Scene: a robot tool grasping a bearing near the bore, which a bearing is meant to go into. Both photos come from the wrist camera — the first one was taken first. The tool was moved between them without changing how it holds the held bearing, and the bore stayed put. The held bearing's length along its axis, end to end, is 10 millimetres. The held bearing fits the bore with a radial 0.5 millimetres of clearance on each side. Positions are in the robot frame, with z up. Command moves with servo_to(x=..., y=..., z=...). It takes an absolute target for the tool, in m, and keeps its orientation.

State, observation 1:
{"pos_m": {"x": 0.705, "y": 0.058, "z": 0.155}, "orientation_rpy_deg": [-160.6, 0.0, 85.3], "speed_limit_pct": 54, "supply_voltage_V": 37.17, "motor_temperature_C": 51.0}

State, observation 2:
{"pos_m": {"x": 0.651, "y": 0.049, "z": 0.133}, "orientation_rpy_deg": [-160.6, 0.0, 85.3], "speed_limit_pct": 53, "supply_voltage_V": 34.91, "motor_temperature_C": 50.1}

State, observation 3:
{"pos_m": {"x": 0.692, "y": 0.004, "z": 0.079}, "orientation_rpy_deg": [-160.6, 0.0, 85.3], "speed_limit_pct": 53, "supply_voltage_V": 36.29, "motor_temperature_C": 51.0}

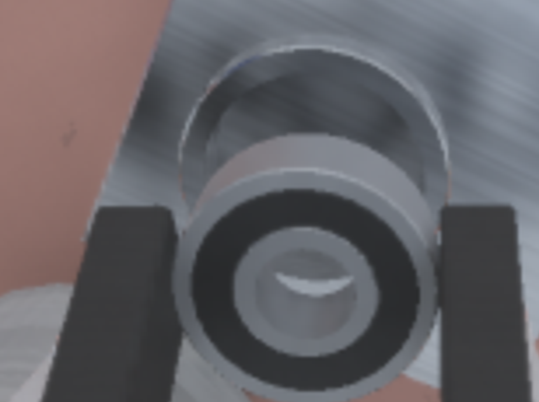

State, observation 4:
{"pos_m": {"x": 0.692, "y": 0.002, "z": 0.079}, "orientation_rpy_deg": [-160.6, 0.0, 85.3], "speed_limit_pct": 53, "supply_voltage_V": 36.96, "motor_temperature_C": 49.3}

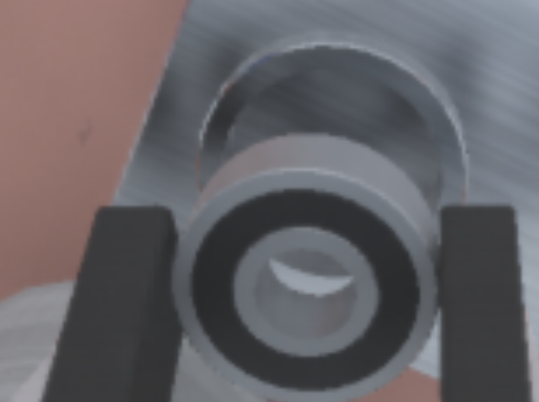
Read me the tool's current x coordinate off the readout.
0.692

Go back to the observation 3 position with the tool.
servo_to(x=0.692, y=0.004, z=0.079)

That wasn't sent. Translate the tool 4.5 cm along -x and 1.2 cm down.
servo_to(x=0.647, y=0.002, z=0.067)
